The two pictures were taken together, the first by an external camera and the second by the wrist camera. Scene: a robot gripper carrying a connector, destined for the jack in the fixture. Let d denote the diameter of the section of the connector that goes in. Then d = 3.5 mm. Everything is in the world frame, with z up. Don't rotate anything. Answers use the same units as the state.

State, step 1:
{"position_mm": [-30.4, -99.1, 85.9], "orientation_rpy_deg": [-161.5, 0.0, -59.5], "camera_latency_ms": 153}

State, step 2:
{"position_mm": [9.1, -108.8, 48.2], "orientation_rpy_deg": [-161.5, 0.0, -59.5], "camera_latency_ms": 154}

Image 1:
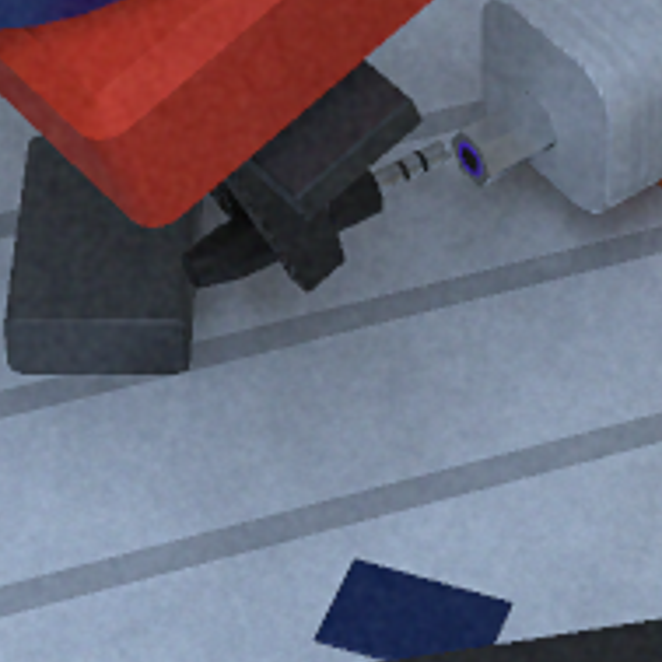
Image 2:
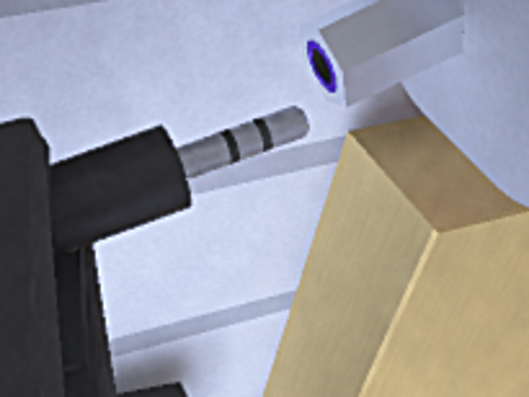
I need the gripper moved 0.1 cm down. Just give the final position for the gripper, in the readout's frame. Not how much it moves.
[9.1, -108.8, 47.2]

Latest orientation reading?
[-161.5, 0.0, -59.5]
